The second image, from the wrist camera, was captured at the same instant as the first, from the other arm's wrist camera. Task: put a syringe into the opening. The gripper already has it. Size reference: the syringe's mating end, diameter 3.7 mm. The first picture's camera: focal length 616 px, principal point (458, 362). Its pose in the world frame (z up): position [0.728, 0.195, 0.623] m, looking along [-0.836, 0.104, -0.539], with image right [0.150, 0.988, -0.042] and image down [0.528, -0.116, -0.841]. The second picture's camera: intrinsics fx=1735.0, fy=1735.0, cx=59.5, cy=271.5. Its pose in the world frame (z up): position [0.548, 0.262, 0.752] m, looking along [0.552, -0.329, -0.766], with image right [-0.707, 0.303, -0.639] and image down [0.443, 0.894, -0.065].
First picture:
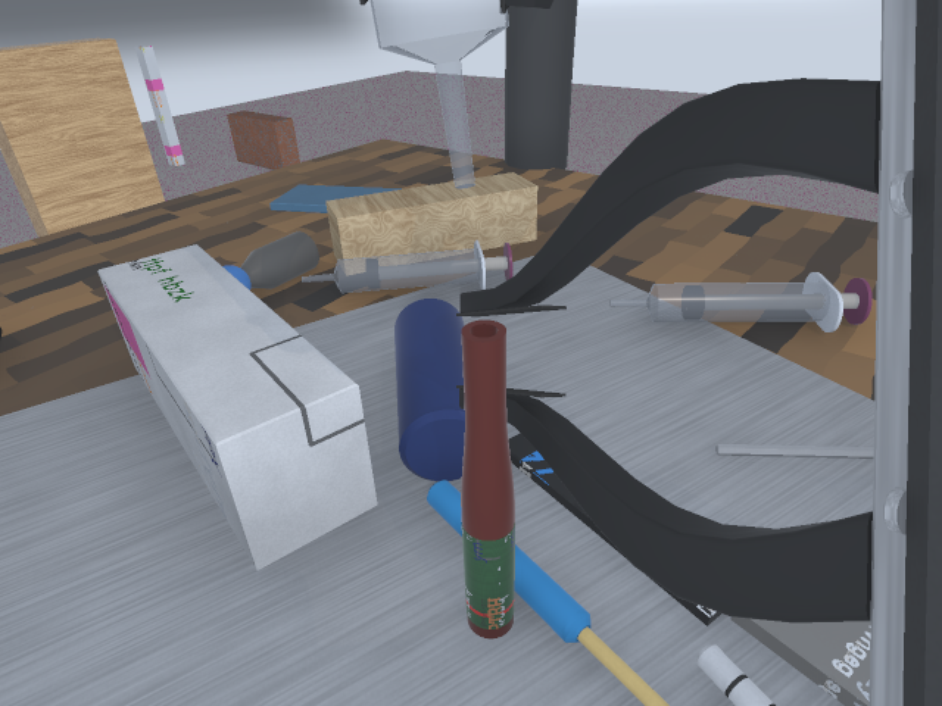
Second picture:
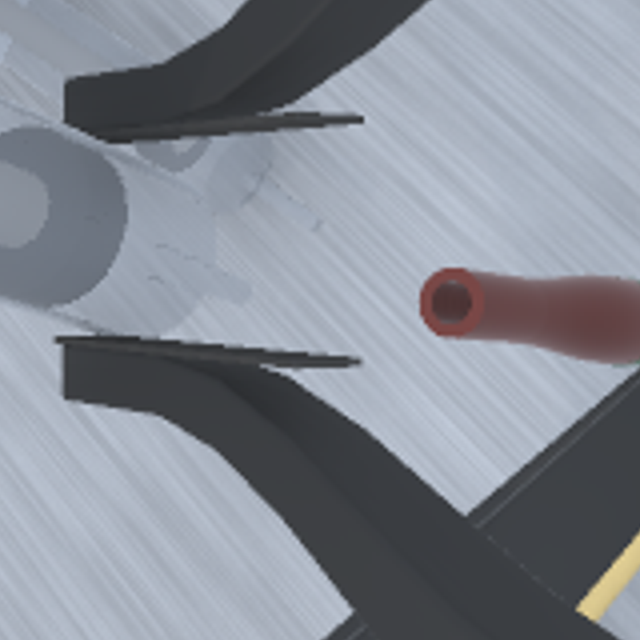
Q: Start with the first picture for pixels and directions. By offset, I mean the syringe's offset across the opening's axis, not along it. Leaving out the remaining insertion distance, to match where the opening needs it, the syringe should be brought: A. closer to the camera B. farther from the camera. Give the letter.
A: B
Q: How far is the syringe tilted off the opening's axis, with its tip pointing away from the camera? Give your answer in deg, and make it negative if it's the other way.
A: -5
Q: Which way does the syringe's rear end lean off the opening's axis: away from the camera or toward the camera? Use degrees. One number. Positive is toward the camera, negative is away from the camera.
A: -5
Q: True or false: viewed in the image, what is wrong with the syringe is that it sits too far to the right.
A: False
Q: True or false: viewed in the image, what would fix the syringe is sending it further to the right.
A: True
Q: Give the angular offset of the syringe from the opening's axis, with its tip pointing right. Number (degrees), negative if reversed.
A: 6
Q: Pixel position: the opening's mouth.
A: (483, 330)
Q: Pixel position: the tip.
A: (465, 186)
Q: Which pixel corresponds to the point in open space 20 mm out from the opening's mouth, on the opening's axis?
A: (481, 227)
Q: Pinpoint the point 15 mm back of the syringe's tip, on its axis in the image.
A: (449, 74)
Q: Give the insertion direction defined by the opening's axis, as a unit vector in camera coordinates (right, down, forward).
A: [0.04, 0.84, 0.54]
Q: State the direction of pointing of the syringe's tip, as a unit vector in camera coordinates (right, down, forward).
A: [0.15, 0.88, 0.45]
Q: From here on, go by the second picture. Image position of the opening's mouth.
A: (451, 302)
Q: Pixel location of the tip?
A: (240, 292)
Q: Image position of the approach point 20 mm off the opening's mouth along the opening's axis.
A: (365, 293)
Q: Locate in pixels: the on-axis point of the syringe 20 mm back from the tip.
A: (138, 254)
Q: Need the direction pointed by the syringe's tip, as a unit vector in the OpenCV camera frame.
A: [0.58, 0.20, 0.79]
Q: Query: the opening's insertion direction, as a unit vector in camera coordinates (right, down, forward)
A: [0.64, 0.07, 0.77]
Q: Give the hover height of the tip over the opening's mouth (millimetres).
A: 29.8
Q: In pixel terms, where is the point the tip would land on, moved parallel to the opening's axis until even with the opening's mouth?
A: (378, 306)
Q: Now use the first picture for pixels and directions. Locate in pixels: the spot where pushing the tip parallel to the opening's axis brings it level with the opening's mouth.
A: (471, 358)
